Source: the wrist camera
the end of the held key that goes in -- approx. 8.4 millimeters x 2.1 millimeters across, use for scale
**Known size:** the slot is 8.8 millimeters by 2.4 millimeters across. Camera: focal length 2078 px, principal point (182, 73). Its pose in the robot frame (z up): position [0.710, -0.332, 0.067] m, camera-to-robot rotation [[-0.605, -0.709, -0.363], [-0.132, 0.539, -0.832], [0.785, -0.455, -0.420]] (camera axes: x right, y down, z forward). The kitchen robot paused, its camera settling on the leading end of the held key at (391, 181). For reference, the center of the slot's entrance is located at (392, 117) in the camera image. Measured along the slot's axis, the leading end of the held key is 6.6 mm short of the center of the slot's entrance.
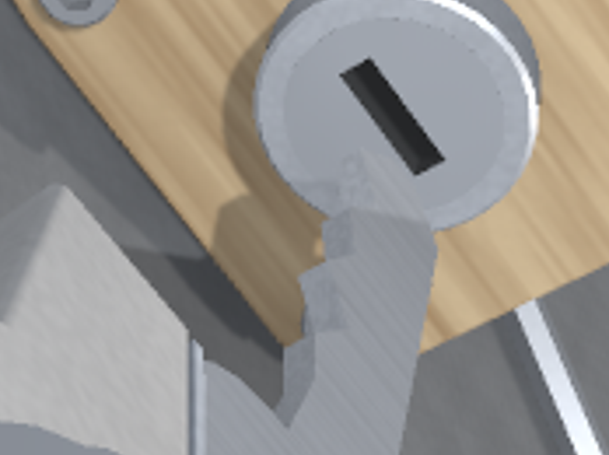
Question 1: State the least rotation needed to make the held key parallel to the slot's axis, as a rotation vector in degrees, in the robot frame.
[0, 0, 1]

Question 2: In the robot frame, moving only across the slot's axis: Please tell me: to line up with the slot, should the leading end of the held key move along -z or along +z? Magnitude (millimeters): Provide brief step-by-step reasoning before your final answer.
Move right ≈ -0.8 mm, along [-0.70, 0.07, 0.71]
Move farther from the camera ≈ -0.7 mm, along [-0.71, 0.08, -0.70]
z: -0.8 × 0.71 + -0.7 × -0.7 = -0.1 mm
Answer: -z, 0.1 mm

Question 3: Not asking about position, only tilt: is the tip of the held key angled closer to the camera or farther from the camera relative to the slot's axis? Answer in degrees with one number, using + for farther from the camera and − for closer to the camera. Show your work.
Tip at (391, 181)
20 mm back along its center line: (346, 366)
If it were straight, that would be at (350, 369)
The difference has a component of 1.3 px closer to the camera
At about 15.08 px/mm, that's 1.3 / 15.08 = 0.1 mm
Its rear end leans asin(0.1 / 20) = 0° that way
Answer: 0

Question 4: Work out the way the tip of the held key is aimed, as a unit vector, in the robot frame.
[-0.12, -0.99, 0.01]

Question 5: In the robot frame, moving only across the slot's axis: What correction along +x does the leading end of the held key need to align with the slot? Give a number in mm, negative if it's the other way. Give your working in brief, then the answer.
Move right ≈ -0.8 mm, along [-0.70, 0.07, 0.71]
Move farther from the camera ≈ -0.7 mm, along [-0.71, 0.08, -0.70]
x: -0.8 × -0.7 + -0.7 × -0.71 = 1.1 mm
Answer: 1.1

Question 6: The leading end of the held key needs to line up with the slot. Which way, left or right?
left

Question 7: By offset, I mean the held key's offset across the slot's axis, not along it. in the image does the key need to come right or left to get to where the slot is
left

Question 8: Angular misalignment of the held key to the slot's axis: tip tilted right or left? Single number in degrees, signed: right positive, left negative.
1

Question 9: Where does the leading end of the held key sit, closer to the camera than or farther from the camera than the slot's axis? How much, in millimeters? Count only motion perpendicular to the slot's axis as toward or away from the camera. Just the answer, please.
farther, 0.7 mm

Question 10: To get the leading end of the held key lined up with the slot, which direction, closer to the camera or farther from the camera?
closer

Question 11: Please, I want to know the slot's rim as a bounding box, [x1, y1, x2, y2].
[338, 56, 446, 176]

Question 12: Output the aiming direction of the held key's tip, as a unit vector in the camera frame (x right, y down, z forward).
[0.21, -0.45, 0.87]

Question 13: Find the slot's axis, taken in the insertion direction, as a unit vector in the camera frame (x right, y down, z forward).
[0.20, -0.46, 0.87]

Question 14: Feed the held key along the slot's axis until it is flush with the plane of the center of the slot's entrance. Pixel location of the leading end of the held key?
(402, 129)
